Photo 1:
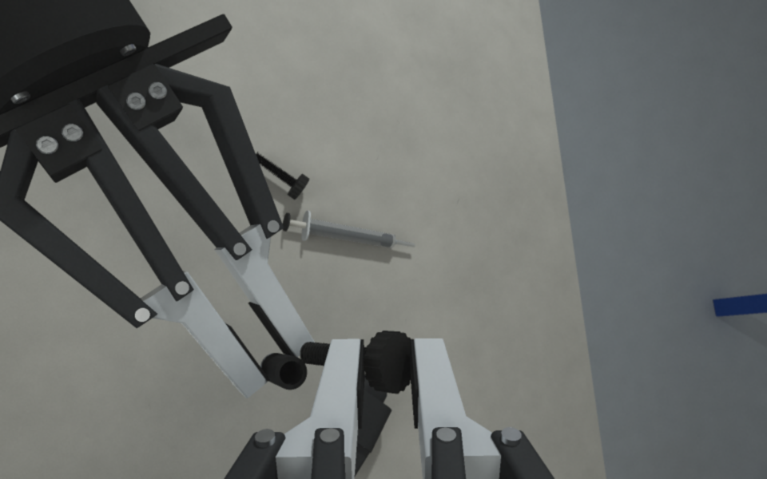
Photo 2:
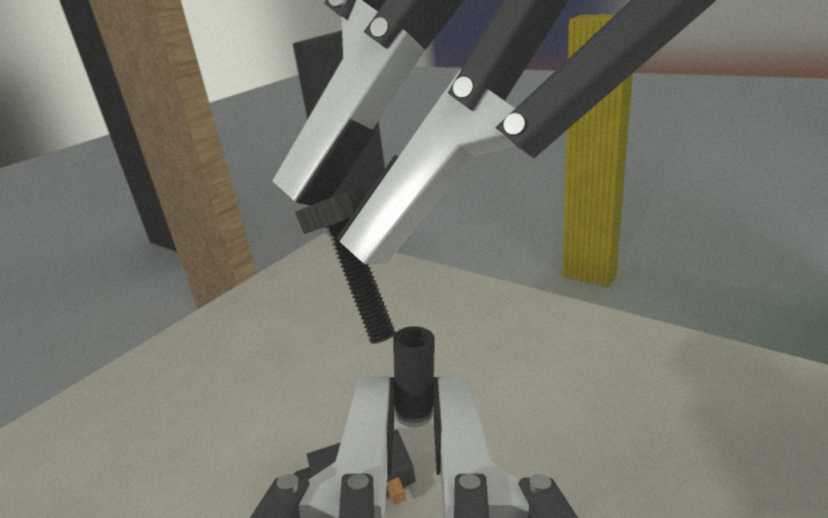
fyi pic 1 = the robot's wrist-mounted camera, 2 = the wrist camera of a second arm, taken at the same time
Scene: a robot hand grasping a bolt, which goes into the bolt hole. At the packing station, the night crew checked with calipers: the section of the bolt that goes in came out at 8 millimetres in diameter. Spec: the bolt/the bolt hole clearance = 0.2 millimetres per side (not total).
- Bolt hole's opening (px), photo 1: [291, 372]
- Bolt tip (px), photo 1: [307, 352]
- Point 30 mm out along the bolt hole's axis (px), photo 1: [314, 380]
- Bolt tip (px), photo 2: [383, 338]
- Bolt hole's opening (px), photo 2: [414, 338]
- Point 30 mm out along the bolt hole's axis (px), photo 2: [414, 244]
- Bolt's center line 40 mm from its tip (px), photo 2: [330, 202]
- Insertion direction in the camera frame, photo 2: [0.00, 0.88, 0.48]
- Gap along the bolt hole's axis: 0.19 cm
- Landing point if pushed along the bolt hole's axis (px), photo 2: [383, 343]
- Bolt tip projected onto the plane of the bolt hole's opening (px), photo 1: [305, 352]
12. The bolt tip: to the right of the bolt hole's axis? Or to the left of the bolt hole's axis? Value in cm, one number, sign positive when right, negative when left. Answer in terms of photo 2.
-0.86
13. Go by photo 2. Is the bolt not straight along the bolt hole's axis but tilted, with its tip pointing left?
No
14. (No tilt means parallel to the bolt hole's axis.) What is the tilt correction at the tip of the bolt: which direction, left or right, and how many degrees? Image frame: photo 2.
Left, 20°
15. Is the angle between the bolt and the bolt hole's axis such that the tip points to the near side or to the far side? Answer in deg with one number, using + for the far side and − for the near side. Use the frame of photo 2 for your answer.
-21
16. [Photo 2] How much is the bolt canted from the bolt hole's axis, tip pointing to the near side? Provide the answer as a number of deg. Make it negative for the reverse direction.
21
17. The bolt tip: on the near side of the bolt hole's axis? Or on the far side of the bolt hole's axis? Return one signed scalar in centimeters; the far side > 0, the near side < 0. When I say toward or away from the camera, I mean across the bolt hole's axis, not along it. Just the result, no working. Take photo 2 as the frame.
-0.21
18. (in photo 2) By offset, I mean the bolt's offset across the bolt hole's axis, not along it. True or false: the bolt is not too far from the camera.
True
